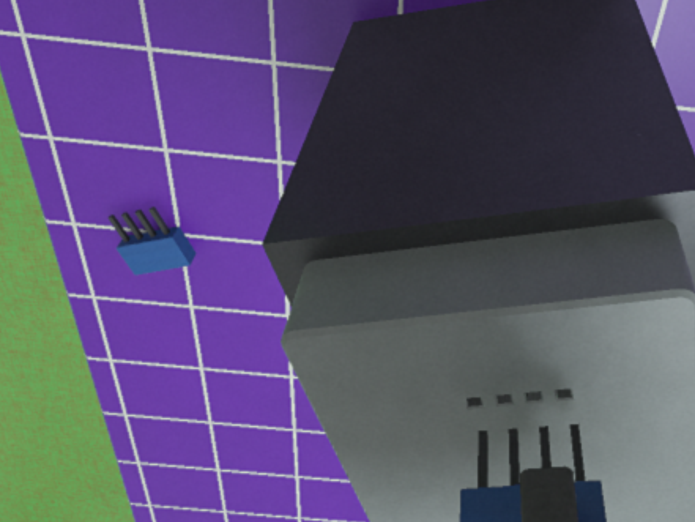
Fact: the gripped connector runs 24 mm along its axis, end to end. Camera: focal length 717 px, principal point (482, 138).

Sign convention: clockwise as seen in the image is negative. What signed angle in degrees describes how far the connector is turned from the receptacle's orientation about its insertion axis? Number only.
-3
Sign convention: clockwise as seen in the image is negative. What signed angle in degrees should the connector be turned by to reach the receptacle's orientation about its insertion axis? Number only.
3
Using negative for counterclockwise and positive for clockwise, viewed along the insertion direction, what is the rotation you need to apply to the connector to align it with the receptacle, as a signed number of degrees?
-3°
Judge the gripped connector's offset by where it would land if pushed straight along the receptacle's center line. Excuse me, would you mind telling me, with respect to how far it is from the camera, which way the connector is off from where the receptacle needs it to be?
Too far from the camera
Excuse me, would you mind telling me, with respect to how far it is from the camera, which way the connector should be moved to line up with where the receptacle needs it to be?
Nearer the camera
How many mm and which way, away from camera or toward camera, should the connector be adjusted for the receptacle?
3.6 mm toward the camera.
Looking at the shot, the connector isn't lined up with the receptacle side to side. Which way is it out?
Right
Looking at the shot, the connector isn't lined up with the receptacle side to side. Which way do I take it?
Left
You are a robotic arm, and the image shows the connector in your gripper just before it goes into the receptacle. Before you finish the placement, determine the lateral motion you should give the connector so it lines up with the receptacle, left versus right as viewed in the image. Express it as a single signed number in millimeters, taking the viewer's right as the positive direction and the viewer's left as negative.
-1.5 mm
